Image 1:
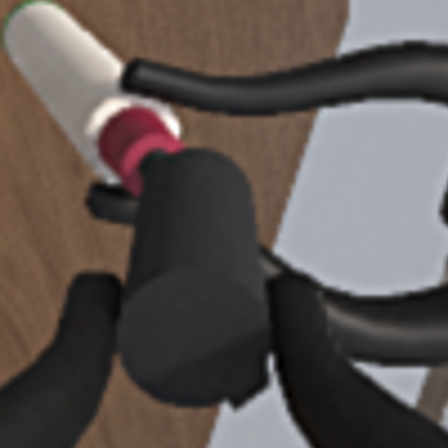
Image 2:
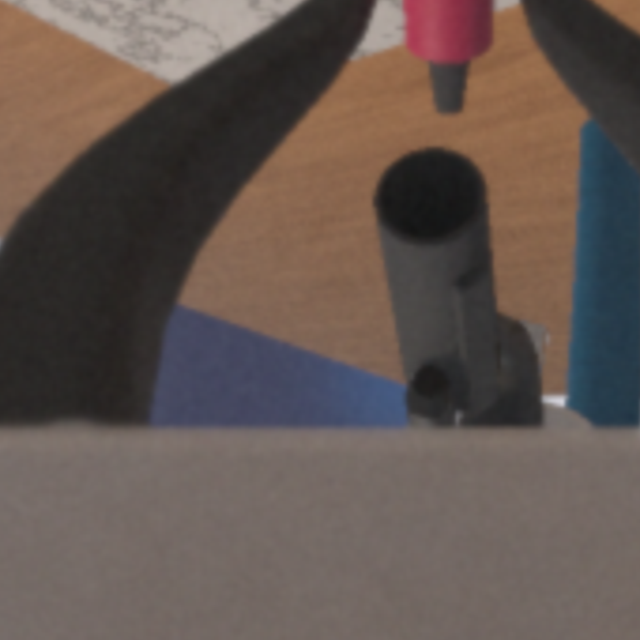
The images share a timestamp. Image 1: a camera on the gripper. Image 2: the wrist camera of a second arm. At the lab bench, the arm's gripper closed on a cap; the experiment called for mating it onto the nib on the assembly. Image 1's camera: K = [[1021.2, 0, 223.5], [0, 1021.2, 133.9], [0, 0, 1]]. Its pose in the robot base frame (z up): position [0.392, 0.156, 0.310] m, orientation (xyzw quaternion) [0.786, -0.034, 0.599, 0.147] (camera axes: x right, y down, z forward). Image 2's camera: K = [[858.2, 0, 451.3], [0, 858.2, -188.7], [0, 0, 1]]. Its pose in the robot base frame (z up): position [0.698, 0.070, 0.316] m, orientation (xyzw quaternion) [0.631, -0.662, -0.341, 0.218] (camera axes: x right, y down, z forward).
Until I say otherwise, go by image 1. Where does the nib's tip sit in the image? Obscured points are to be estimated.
(174, 186)
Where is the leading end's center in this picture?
(196, 201)
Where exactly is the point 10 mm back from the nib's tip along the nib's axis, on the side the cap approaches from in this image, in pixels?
(191, 206)
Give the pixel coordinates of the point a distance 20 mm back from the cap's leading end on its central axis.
(195, 247)
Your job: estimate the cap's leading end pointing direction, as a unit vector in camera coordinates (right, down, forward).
[-0.02, -0.29, 0.96]
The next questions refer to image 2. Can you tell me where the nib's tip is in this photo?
(448, 107)
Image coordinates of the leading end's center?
(430, 192)
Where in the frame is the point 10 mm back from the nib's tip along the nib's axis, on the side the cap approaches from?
(448, 164)
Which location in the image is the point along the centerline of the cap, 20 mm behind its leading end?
(439, 266)
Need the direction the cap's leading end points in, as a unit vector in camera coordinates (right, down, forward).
[-0.07, -0.88, -0.48]
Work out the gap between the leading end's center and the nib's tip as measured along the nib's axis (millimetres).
16.9 mm
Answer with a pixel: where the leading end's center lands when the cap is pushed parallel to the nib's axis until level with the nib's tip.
(429, 99)
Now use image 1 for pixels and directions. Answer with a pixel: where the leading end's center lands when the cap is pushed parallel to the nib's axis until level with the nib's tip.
(165, 168)
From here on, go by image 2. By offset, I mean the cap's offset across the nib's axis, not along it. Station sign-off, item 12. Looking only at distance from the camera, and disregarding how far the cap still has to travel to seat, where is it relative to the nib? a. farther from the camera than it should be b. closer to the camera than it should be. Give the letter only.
a
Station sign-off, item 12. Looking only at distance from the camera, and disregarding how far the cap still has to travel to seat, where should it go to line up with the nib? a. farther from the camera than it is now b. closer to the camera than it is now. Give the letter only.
b
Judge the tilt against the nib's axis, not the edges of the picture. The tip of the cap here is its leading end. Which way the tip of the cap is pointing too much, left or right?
It points too much to the left.
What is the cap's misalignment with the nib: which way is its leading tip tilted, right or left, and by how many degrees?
Left, 4.5 degrees
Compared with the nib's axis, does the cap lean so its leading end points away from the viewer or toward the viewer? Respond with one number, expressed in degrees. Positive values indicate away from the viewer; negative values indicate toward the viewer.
-19.1
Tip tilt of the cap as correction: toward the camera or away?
As correction, the tip should be tilted 19.1° away from the camera.
